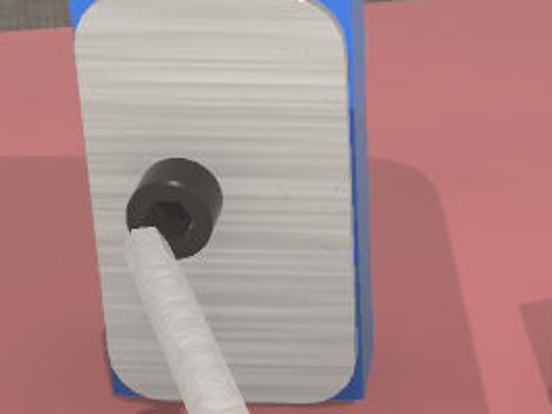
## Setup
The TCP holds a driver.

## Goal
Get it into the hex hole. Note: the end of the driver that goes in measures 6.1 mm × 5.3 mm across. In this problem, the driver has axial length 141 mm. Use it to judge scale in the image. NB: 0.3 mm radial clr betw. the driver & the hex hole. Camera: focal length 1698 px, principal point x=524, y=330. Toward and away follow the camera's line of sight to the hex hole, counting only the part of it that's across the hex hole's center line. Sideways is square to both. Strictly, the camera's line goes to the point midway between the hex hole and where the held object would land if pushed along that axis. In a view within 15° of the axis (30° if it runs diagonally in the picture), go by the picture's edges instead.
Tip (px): x=144, y=244
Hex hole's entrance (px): x=168, y=221
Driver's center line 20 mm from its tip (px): x=172, y=309
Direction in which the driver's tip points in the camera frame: [-0.36, -0.44, 0.82]
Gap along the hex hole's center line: 1.1 mm
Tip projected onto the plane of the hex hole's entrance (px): x=146, y=241
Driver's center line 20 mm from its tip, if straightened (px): x=109, y=313
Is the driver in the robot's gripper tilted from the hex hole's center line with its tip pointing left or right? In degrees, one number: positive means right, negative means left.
-19.1
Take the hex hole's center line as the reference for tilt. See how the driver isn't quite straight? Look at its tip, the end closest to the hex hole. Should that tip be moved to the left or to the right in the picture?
Right
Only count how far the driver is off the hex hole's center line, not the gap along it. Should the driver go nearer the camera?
Yes
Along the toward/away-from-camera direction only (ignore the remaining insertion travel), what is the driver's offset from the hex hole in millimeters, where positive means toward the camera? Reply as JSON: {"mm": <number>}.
{"mm": -4.1}
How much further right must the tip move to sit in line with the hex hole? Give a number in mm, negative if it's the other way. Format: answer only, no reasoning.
1.4
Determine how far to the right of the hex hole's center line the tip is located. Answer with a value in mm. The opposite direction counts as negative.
-1.4
